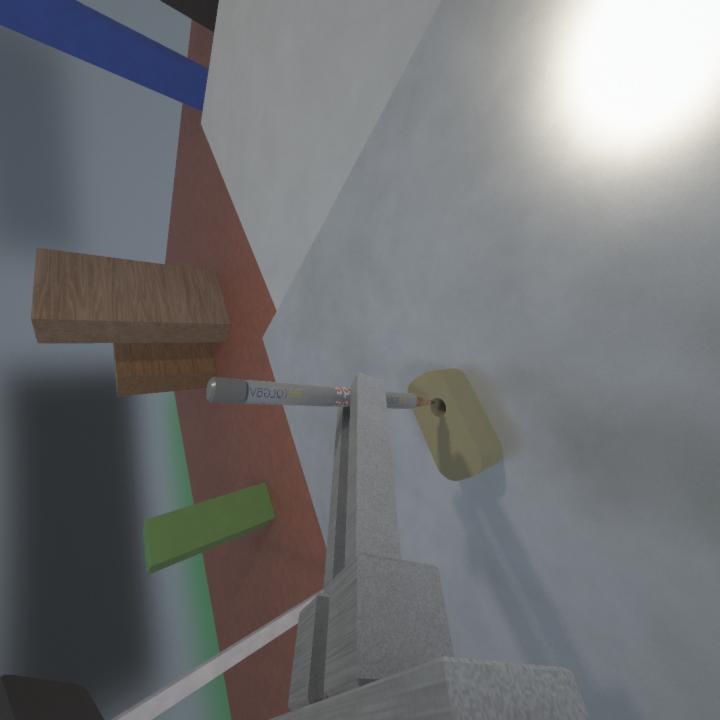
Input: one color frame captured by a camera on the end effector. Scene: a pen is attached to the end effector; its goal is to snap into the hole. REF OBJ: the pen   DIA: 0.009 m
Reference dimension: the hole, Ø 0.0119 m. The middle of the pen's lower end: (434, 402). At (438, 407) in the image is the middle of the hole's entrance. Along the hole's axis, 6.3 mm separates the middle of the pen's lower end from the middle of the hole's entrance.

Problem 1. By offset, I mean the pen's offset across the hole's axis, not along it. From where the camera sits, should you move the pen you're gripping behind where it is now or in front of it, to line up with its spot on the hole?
Behind

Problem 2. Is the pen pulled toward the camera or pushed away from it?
pulled

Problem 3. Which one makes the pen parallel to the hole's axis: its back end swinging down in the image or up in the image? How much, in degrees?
Down, 10°

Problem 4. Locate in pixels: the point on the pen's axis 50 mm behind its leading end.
(371, 398)

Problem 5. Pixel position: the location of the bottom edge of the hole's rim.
(440, 416)

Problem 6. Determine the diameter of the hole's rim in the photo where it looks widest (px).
20 px

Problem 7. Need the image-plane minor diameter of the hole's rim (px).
15 px

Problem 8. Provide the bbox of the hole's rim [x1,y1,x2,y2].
[430, 397, 446, 417]

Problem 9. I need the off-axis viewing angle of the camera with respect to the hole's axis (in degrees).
38°

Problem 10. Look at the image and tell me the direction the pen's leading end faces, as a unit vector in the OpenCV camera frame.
[0.78, 0.12, 0.61]

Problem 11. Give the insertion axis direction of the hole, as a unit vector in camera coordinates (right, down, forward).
[0.77, -0.05, 0.64]

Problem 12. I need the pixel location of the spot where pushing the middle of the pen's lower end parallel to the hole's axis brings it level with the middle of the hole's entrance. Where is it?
(441, 401)
